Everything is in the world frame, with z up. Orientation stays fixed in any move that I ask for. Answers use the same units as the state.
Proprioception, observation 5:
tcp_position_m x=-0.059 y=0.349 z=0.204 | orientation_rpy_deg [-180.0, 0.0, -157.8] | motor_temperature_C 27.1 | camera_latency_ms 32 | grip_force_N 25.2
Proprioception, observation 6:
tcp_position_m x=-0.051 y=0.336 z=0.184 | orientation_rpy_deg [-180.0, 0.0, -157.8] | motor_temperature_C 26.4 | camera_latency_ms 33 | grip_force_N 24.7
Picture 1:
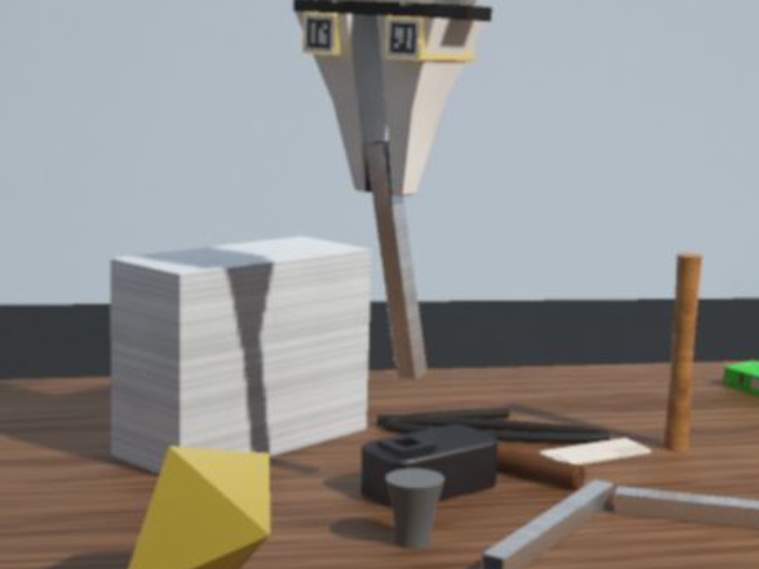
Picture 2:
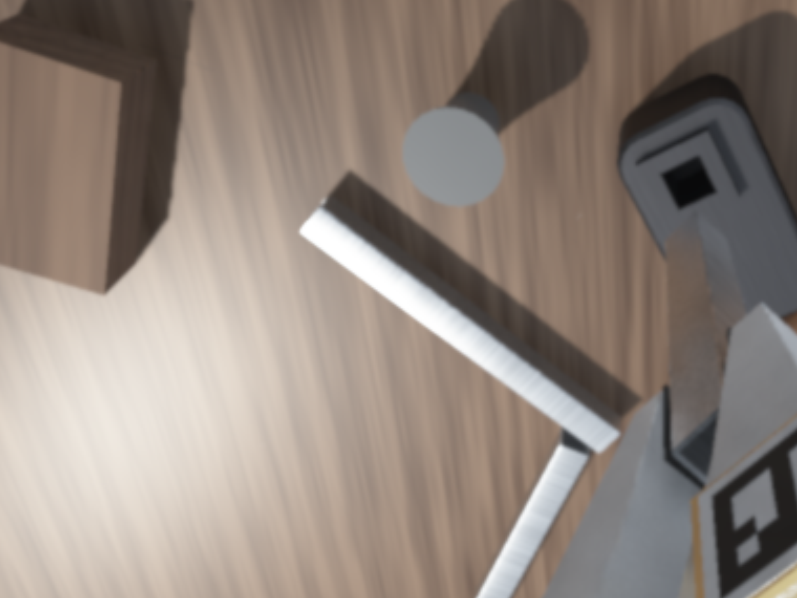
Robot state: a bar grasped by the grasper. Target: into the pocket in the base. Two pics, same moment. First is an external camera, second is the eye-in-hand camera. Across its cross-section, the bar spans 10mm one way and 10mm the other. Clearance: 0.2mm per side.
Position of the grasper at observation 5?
x=-0.059 y=0.349 z=0.204
